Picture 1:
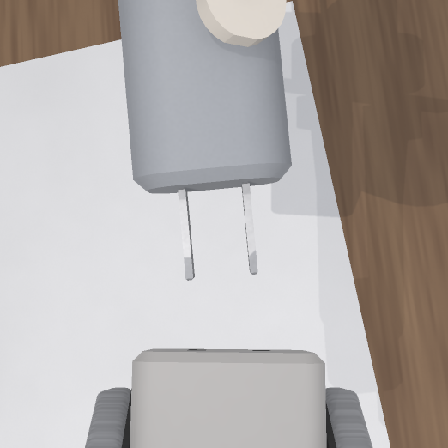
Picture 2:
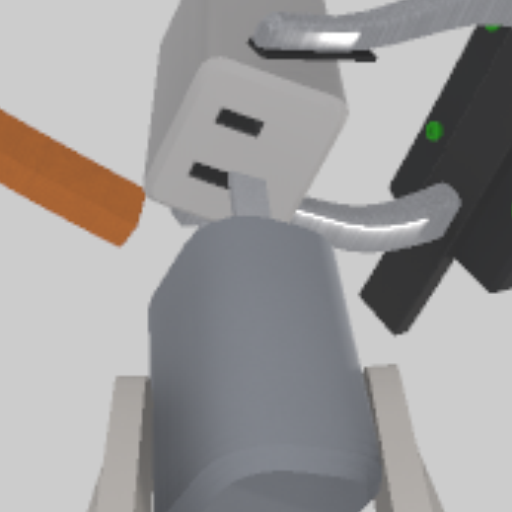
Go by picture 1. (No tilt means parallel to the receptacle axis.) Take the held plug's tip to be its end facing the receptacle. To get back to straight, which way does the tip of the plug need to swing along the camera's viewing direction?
Toward the camera
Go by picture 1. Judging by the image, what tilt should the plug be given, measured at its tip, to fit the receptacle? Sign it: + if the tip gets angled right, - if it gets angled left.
-6°
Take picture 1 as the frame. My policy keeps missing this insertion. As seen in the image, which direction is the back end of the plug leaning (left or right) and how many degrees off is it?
Left, 6 degrees
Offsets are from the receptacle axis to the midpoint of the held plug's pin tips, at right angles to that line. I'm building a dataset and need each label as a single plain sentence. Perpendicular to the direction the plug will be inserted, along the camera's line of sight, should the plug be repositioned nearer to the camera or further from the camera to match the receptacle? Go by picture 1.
It should be repositioned further from the camera.
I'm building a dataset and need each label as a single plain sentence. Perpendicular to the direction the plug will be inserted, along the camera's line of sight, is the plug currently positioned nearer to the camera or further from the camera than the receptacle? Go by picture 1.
It is positioned nearer to the camera.
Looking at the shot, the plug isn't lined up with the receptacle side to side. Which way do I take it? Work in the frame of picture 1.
Right
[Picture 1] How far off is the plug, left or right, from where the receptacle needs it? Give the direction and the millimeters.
1.5 mm left
